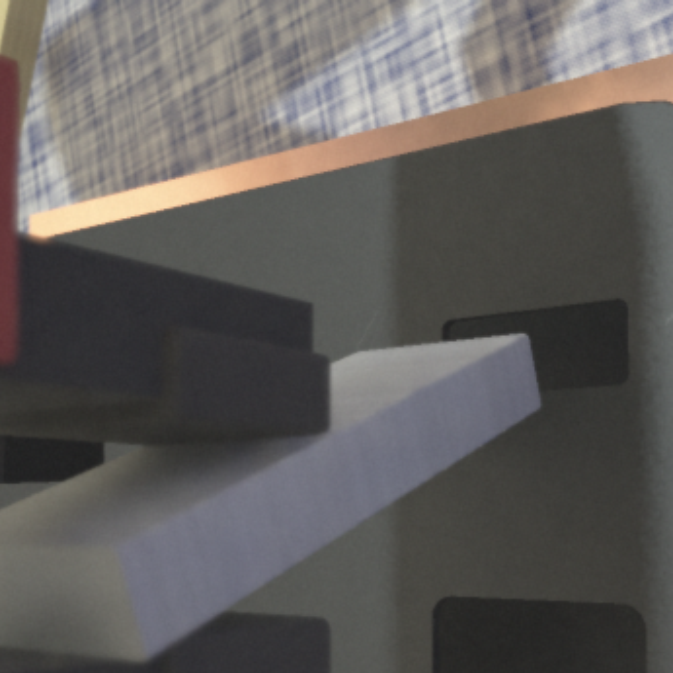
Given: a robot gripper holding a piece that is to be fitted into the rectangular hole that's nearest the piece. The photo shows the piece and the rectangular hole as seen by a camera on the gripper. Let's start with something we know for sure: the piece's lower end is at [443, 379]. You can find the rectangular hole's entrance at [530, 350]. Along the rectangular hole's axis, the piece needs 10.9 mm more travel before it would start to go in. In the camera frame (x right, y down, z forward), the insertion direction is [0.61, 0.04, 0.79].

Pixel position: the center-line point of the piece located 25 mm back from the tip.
[323, 442]
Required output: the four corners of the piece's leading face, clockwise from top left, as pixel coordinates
[354, 352], [527, 332], [541, 409], [369, 420]
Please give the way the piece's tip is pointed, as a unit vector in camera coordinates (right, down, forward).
[0.58, -0.32, 0.75]
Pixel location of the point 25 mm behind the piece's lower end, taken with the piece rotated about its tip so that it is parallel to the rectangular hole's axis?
[316, 355]
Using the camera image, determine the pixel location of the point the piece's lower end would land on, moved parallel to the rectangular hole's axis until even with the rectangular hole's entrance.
[488, 388]
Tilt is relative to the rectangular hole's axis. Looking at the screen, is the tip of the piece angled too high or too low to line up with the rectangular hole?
Too high
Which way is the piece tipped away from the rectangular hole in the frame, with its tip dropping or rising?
rising
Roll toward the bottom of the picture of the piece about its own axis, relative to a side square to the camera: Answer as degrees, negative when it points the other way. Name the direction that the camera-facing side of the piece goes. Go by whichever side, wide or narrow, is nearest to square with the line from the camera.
19.2
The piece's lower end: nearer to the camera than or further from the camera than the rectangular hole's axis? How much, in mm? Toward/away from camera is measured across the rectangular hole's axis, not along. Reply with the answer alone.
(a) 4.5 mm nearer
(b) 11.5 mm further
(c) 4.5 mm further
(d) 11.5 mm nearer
c
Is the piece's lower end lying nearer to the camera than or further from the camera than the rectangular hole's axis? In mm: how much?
4.5 mm further
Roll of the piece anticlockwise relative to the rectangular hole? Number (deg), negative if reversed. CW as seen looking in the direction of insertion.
0.0
